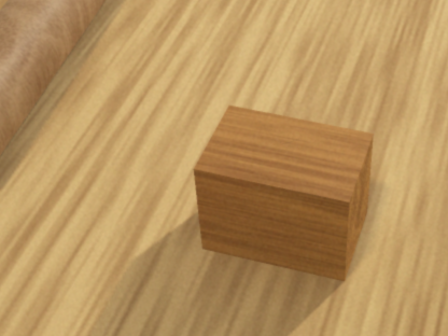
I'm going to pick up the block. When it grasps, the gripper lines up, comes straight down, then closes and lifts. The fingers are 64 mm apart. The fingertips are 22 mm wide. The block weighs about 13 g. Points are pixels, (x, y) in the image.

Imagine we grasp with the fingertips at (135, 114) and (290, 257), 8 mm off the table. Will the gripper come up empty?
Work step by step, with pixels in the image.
Way in: a finger hits the block at (329, 180).
Answer: Yes
